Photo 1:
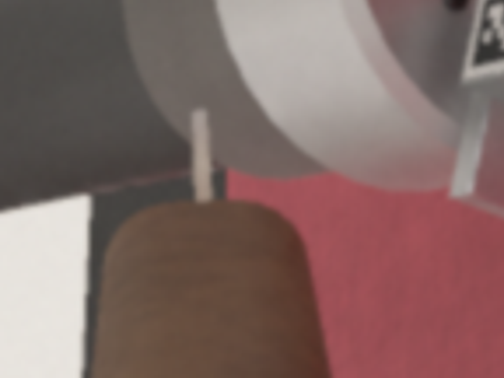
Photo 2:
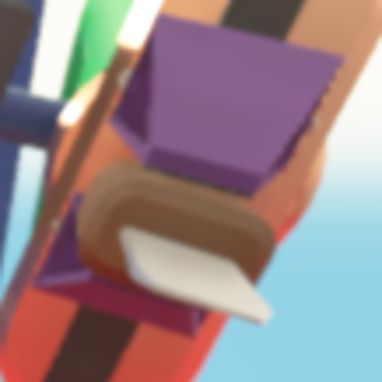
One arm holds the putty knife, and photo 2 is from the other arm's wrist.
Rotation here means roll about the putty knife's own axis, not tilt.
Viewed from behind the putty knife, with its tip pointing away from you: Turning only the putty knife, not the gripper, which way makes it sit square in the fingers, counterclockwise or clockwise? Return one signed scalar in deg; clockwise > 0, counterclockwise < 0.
2
